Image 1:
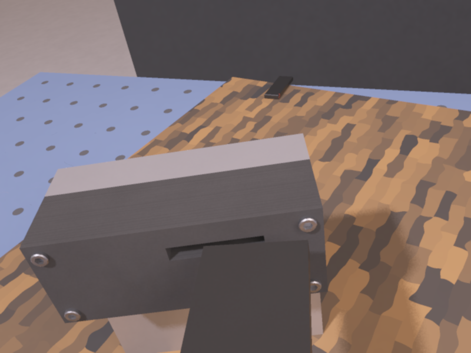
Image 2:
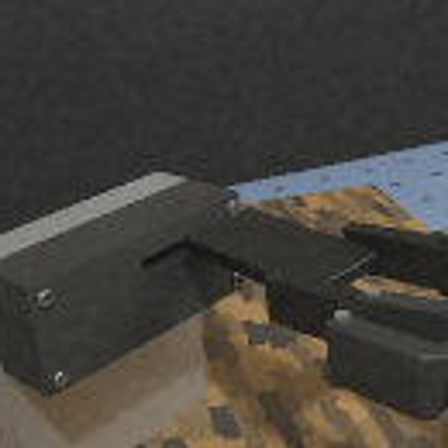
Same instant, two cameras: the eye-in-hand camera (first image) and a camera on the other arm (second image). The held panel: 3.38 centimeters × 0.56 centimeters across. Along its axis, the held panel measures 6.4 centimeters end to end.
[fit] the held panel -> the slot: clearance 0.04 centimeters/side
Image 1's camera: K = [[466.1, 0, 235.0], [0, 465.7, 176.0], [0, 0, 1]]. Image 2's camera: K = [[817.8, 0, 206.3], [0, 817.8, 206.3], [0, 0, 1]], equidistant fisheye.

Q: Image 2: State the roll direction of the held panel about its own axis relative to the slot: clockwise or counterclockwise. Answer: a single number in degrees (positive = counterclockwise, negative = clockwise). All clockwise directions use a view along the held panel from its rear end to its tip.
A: +2

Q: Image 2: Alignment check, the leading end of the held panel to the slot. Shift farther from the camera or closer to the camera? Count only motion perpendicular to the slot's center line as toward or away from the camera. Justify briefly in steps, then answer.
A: Image 2: tip at (218, 227), slot at (175, 251)
Image 1: tip at (256, 248), slot at (215, 248)
Let g be the gap along the axis, d the offset away from image 2's camera, and s the offset downward in image 2
s ≈ -13.0 mm
In image 2 it looks 12.5 mm out along the axis: 0.74 g + 0.67 d + 0.02 s = 12.5
In image 1 it looks 13.0 mm across the axis (right is positive): 0.94 d - 0.35 s = 13.0
Solving: g = 9.1 mm, d = 9.0 mm
Answer: Closer

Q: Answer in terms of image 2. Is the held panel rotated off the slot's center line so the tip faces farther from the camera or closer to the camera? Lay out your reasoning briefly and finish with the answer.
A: If it were straight, the held panel would be seen about 51° from end-on
It's seen about 44° from end-on
Its rear end leans 51 - 44 = 7° closer to the camera, so its tip points farther from the camera
Answer: Farther

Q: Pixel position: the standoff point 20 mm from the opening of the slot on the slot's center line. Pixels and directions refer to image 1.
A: (215, 294)

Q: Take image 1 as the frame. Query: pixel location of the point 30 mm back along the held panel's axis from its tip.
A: (248, 329)

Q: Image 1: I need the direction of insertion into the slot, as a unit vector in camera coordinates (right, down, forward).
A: [-0.02, -0.59, 0.80]

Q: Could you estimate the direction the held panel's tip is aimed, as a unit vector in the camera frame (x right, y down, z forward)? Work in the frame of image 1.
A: [0.11, -0.61, 0.78]

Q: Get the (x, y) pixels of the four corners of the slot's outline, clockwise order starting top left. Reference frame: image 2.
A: (141, 260), (206, 228), (207, 243), (143, 276)

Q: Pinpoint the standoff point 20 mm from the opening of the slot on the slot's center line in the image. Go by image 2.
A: (215, 264)

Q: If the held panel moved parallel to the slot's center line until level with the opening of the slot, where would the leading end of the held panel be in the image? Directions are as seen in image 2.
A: (200, 223)

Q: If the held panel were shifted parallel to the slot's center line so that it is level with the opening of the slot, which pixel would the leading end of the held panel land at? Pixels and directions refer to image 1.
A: (254, 229)

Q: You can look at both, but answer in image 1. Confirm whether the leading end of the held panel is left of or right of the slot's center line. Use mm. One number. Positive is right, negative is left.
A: +13.5
